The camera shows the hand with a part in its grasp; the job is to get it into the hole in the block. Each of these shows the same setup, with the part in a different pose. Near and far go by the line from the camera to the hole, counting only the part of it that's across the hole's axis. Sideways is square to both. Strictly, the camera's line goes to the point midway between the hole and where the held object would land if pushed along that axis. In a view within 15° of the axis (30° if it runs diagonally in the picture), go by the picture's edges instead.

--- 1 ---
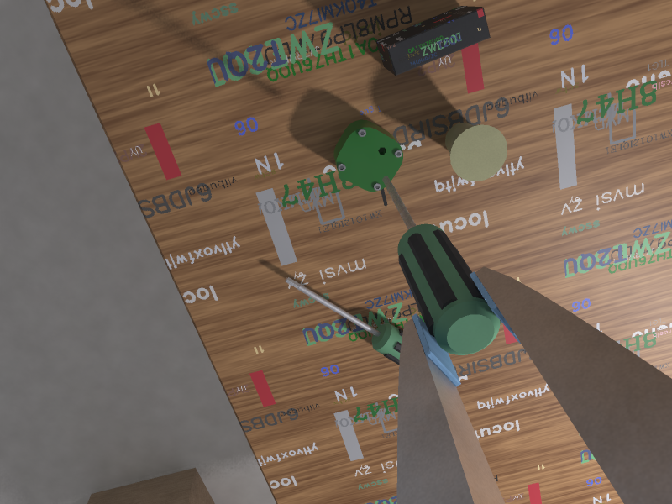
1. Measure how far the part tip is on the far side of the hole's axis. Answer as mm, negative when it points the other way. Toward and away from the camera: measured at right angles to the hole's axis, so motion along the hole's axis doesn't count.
7.9

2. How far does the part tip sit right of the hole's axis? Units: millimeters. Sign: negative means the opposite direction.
-5.9

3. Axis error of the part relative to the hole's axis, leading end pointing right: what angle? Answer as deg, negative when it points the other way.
-1
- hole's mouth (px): (382, 150)
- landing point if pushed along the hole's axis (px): (379, 167)

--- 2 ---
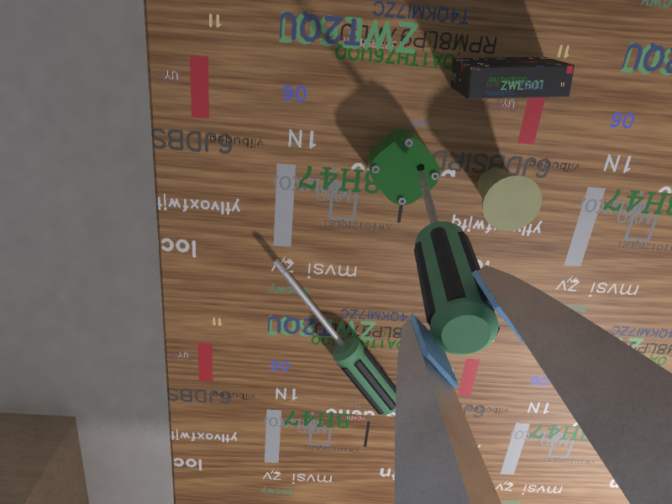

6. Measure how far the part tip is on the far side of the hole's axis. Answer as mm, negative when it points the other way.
0.2

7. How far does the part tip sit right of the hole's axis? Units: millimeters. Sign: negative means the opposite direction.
-1.4

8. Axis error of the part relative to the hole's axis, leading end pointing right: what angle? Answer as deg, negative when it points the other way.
5
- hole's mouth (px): (420, 167)
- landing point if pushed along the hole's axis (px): (418, 169)

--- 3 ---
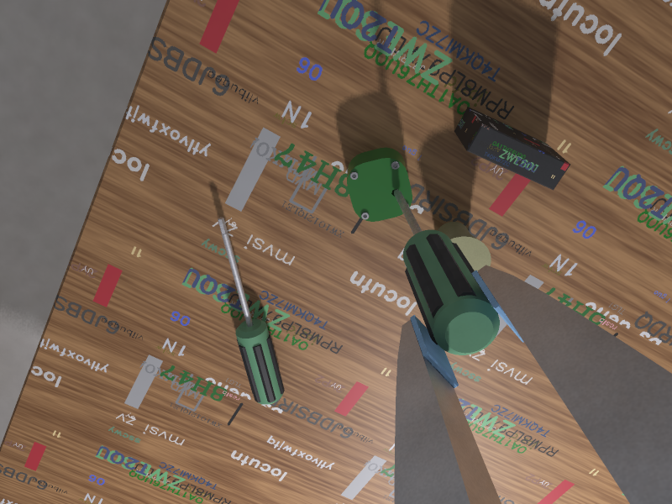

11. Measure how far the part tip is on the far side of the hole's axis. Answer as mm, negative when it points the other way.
-0.7

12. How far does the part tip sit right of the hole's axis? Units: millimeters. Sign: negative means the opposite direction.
0.8

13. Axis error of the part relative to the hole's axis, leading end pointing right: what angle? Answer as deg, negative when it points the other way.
-6
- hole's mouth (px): (395, 192)
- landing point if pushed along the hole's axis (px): (396, 191)

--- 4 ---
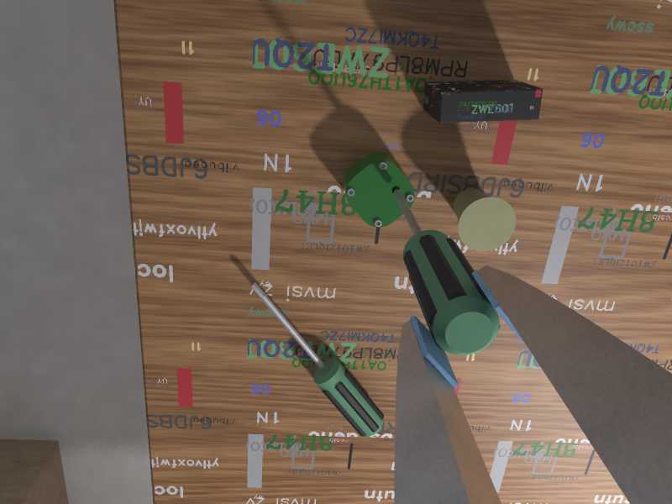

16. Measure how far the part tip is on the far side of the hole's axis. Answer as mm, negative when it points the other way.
0.0

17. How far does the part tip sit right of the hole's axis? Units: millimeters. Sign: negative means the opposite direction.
0.0

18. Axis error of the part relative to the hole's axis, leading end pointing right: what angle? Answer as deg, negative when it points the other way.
0
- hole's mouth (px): (395, 189)
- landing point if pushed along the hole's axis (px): (395, 189)

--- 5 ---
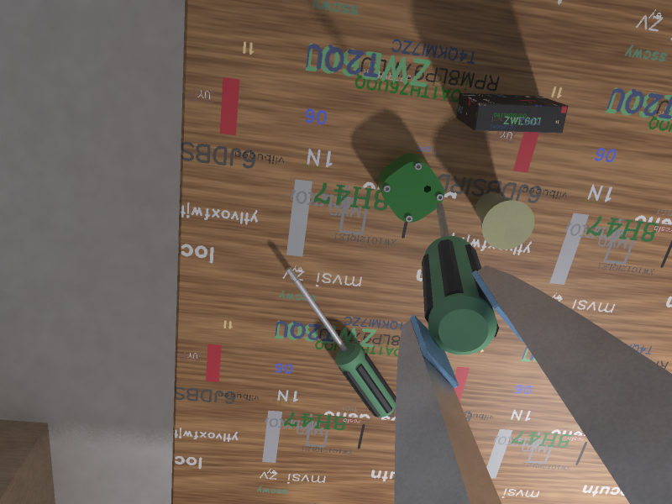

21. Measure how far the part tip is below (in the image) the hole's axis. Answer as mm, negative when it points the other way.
-1.3

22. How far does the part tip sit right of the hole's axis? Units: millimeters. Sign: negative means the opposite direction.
-0.7

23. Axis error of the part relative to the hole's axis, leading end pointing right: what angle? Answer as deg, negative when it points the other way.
10
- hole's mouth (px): (427, 189)
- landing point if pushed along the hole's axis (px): (426, 187)

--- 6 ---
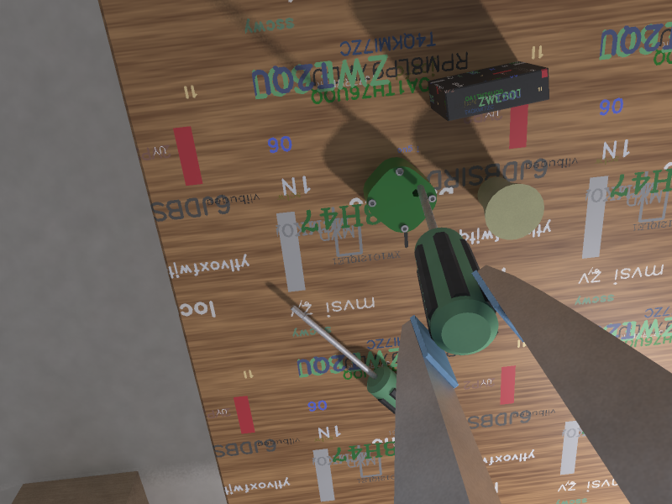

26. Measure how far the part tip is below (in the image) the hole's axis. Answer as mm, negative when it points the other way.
-4.0

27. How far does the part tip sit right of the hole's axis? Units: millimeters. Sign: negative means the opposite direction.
1.4

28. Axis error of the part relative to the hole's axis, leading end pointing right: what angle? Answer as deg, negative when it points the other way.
6
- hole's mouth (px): (416, 193)
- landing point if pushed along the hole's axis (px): (419, 186)

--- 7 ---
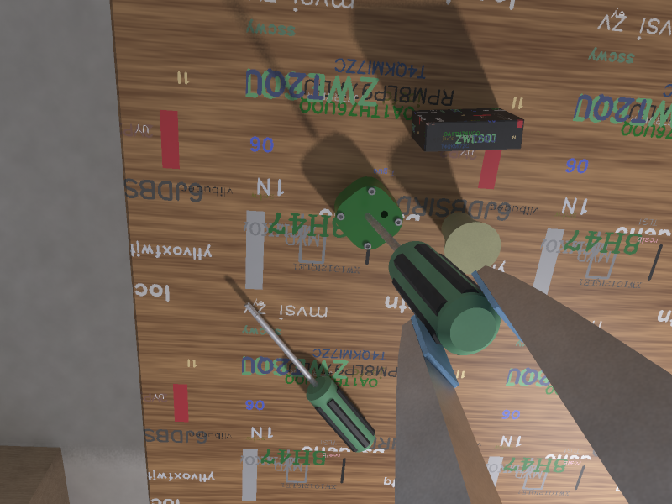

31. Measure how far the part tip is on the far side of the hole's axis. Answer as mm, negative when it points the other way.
-6.0

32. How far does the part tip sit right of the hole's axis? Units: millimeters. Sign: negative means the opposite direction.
-9.2

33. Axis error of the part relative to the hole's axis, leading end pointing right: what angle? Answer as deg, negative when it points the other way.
-9
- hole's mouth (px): (384, 214)
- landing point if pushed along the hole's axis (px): (365, 210)

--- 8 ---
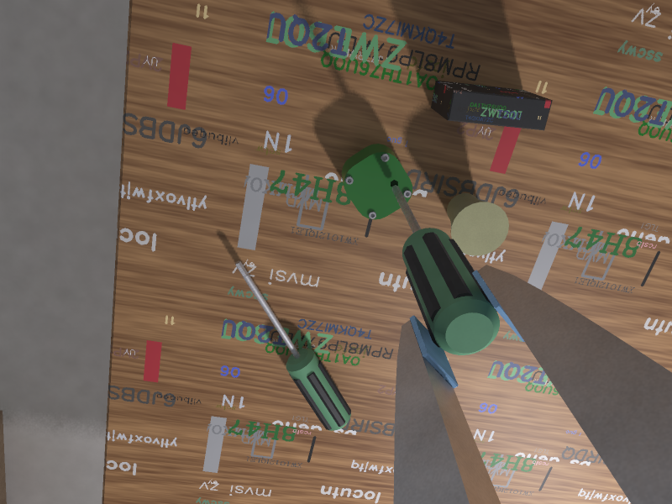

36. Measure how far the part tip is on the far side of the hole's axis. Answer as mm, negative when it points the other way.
0.9

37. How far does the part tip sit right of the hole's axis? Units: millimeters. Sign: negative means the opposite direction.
-0.6
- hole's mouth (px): (394, 183)
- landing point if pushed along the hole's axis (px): (393, 185)
